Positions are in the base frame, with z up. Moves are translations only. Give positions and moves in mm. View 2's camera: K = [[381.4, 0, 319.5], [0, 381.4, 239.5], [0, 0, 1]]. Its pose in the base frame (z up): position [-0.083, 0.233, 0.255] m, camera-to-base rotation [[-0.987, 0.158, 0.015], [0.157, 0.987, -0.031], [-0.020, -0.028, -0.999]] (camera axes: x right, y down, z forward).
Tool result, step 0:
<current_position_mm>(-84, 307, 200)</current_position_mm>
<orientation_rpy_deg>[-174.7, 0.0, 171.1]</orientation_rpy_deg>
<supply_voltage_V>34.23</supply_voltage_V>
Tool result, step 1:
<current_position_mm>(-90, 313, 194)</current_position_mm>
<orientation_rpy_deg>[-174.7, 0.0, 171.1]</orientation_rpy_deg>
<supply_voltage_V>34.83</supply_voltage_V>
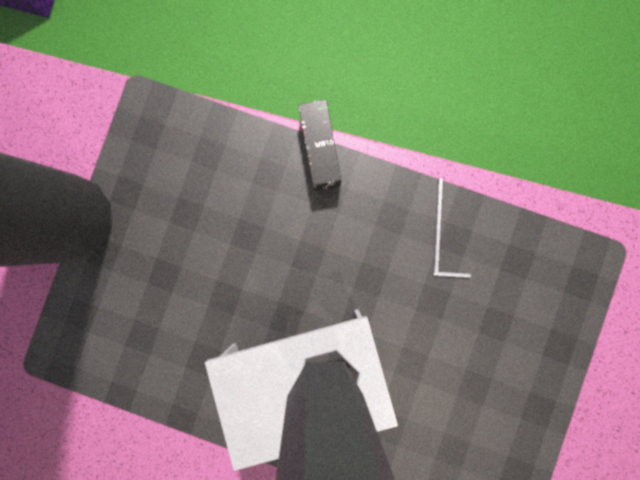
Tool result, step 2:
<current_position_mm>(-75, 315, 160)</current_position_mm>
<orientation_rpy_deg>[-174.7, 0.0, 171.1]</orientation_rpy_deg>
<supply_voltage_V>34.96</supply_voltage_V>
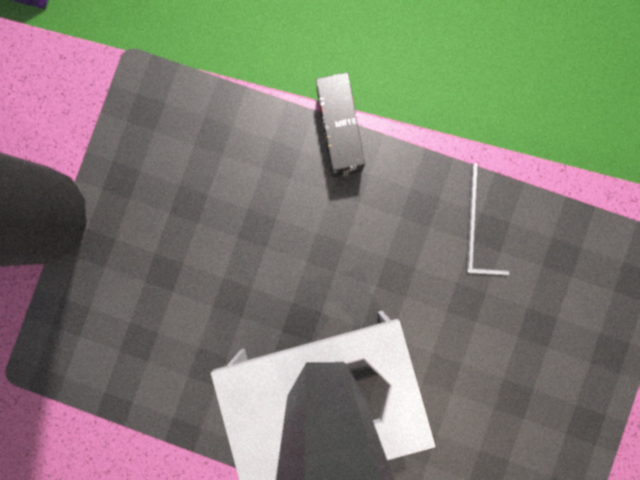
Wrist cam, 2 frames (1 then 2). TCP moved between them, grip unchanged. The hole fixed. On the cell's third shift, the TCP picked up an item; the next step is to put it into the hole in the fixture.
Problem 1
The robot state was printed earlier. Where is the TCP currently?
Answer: (-75, 315, 160)
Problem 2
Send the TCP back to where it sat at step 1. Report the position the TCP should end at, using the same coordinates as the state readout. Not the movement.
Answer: (-90, 313, 194)
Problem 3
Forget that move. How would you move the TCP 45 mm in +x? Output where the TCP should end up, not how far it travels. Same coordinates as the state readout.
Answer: (-30, 315, 160)
